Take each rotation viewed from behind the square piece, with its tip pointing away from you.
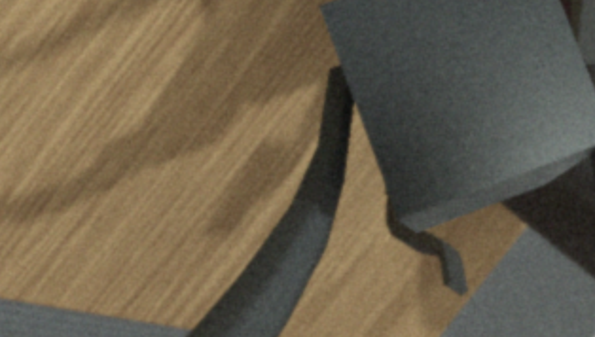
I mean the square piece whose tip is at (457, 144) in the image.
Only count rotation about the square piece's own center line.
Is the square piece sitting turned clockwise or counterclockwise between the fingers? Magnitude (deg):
21° counterclockwise
